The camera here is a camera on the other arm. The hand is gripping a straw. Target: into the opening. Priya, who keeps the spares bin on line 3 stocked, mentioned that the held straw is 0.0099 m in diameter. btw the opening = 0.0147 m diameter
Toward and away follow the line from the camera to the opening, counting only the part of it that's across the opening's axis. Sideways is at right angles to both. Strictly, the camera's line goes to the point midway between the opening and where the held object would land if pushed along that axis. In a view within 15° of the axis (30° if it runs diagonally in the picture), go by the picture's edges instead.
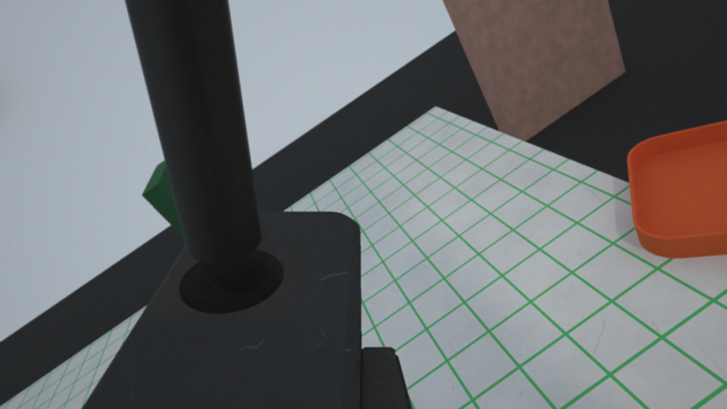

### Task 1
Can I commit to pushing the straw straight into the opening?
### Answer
Yes. It's lined up and straight, so push it straight in.
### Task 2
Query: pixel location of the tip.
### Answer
(225, 241)
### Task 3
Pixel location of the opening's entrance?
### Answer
(232, 277)
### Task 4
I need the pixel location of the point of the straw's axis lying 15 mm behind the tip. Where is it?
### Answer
(205, 138)
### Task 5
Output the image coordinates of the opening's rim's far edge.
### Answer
(227, 250)
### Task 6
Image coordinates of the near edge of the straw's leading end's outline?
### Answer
(229, 261)
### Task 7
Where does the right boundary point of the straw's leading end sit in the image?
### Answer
(261, 234)
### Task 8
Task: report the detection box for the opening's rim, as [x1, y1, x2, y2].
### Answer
[178, 248, 283, 313]
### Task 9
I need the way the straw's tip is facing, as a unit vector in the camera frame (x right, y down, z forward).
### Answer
[0.00, 0.87, 0.50]
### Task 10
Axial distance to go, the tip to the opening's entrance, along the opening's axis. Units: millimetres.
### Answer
6.5 mm
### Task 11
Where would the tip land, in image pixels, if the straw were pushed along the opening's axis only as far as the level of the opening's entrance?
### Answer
(232, 278)
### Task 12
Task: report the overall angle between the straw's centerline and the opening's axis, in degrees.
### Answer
0.3
